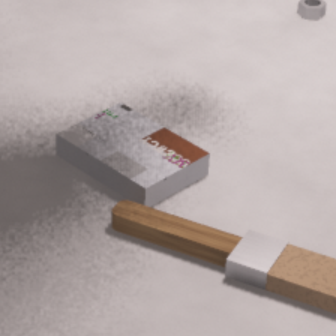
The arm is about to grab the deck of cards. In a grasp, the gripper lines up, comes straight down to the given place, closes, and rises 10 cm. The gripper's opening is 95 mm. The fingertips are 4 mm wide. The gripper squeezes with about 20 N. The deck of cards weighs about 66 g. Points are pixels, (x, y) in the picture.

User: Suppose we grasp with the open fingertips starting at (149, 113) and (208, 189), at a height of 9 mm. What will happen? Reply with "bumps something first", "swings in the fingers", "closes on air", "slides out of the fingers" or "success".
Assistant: slides out of the fingers
